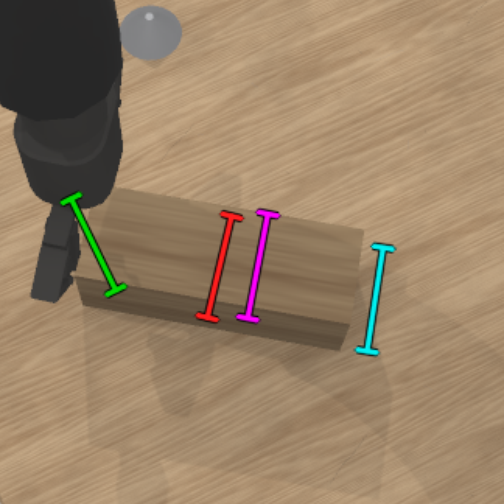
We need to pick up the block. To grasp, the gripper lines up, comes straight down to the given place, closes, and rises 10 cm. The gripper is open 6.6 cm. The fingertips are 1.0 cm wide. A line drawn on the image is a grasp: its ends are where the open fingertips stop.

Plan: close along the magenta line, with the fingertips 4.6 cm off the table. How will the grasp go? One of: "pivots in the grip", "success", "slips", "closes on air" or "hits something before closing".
success
